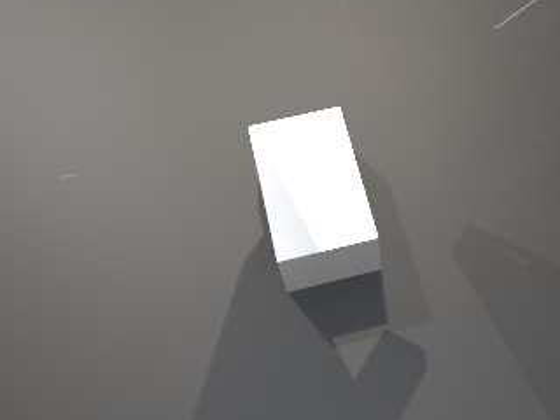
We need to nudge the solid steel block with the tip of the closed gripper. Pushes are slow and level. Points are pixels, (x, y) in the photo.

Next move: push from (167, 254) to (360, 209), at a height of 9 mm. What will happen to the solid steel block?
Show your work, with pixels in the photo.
In the photo, it goes mostly right.
The center of mass is at (314, 197).
The push's line passes below the center of mass.
Pushing right, below the center of mass, turns it counterclockwise.
Answer: It slides, and turns counterclockwise by about 50° (seen from above).
